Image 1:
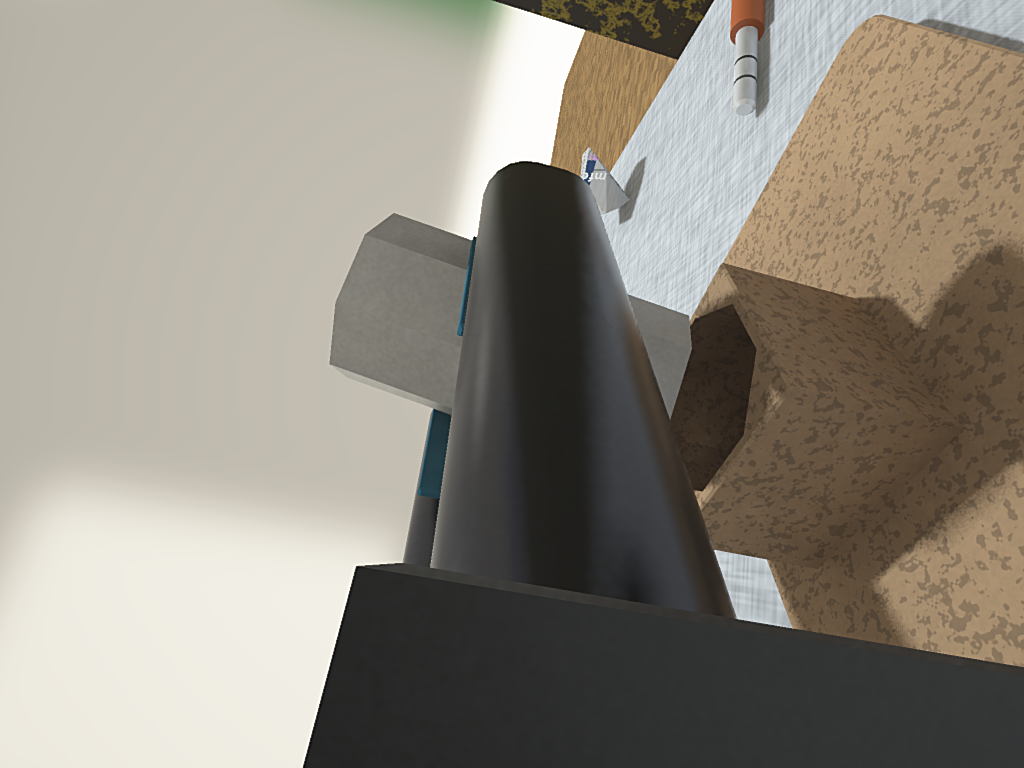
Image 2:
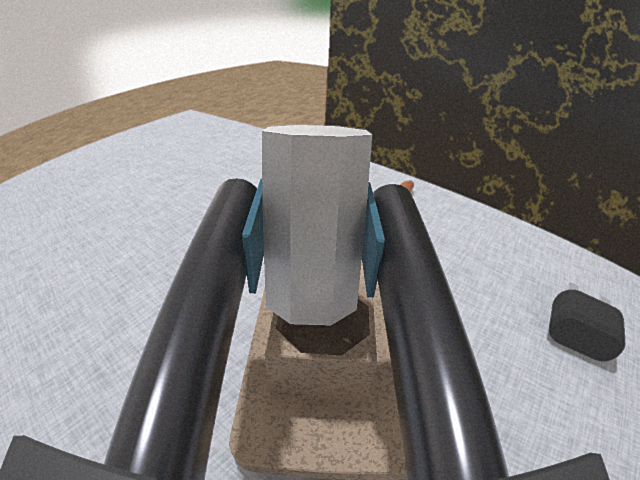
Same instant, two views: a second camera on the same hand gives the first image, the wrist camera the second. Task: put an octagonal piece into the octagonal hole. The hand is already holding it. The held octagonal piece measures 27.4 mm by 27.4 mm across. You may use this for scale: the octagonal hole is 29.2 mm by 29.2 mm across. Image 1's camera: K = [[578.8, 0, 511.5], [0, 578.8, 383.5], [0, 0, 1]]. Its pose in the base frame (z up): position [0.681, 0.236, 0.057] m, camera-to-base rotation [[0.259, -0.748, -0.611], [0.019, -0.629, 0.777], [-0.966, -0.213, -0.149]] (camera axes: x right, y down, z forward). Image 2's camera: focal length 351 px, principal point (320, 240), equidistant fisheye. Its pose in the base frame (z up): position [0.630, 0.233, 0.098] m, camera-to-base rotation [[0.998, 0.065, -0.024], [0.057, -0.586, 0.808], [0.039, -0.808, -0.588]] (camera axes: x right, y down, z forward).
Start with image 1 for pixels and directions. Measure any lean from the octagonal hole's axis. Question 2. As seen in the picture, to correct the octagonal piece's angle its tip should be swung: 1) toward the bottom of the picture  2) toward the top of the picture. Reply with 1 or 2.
2

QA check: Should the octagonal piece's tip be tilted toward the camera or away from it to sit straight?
The tip should be tilted 11° away from the camera.

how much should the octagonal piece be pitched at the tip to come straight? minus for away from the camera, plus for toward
-11°

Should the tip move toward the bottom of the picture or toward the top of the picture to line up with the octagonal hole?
up

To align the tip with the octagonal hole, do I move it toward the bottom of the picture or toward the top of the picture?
up

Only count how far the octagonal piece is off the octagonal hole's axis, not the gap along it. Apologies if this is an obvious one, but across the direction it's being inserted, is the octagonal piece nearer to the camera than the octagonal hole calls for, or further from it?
further
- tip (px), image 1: (655, 398)
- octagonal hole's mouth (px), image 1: (698, 398)
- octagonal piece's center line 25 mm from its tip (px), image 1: (515, 349)
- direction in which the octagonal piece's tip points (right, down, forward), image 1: [0.94, 0.33, -0.03]
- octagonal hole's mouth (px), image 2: (323, 317)
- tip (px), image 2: (311, 298)
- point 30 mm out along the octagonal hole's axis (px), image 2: (329, 241)
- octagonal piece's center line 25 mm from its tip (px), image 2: (313, 224)
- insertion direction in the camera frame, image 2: [-0.04, 0.81, 0.59]
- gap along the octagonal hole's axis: 5 mm
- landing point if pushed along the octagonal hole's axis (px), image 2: (311, 309)
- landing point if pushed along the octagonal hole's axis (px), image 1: (683, 404)

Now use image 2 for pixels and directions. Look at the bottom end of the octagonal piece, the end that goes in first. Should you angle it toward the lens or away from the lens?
away

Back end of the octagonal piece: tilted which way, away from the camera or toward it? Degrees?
Away from the camera, 13°
